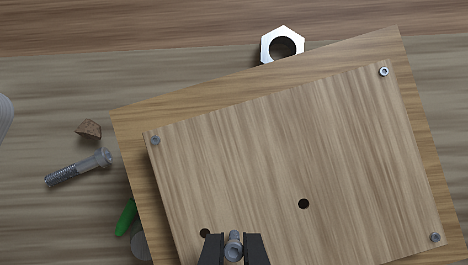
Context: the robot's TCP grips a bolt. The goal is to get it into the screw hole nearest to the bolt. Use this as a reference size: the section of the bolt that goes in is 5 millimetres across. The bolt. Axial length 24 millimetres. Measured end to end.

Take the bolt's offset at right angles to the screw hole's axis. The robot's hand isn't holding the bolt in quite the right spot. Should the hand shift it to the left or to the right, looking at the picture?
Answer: It should shift it to the left.

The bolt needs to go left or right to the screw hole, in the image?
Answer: Left

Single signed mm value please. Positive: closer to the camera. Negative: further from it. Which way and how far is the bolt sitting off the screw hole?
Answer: 3

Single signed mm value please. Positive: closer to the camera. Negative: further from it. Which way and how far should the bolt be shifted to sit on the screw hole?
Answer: -3

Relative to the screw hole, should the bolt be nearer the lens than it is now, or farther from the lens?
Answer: Farther
